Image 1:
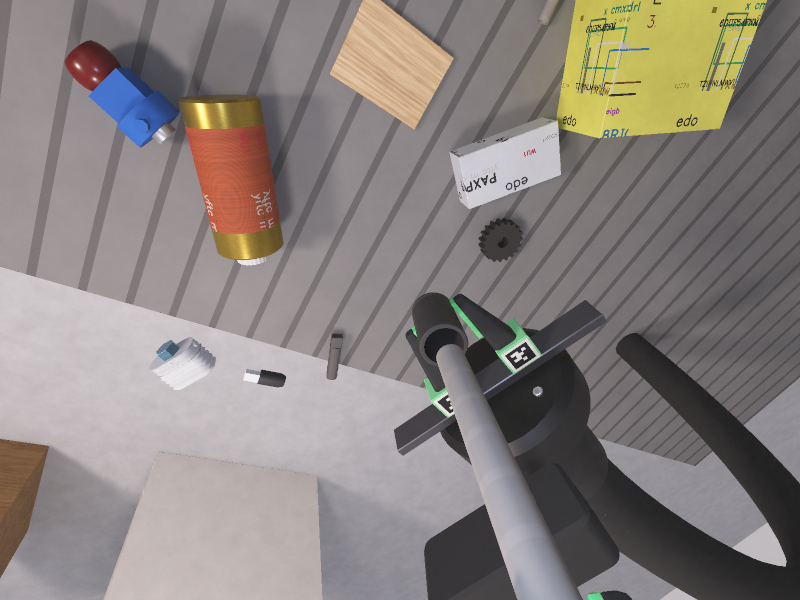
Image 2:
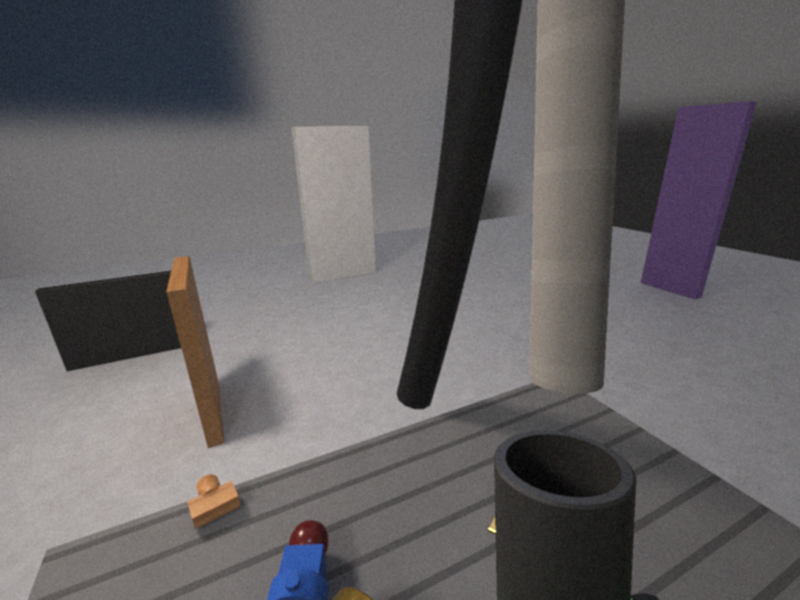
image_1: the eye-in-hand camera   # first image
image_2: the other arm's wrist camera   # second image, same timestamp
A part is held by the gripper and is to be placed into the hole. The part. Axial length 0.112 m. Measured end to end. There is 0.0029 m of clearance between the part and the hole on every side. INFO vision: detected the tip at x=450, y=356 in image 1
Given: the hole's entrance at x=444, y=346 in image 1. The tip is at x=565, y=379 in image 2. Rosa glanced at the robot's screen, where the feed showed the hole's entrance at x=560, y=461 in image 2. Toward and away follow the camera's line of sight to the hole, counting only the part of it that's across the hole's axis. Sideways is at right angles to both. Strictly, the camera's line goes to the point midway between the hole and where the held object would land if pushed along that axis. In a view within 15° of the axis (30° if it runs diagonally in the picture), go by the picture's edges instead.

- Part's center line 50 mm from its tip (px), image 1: x=490, y=455
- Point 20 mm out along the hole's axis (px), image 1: x=453, y=374
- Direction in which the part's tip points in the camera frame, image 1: [-0.08, -0.36, 0.93]
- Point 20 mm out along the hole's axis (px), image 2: x=562, y=334
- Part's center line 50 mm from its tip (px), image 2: x=579, y=16
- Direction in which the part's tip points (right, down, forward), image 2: [0.03, 0.99, 0.16]
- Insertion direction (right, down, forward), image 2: [0.06, 0.98, 0.17]
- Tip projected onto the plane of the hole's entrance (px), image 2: x=564, y=453
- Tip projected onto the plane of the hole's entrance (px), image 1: x=444, y=340
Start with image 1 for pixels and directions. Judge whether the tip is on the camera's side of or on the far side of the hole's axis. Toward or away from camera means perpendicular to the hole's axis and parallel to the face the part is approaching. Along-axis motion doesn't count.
Camera's side
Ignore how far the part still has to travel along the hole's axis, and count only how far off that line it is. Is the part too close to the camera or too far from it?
Too close
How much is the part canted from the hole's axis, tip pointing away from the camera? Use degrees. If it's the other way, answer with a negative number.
1.0
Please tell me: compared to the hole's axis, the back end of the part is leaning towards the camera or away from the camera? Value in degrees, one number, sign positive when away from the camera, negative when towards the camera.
-1.0
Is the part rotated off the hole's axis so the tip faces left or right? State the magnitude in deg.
Left, 1.4 degrees
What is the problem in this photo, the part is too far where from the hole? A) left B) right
B
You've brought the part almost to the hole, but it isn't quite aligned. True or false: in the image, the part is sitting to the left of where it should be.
False
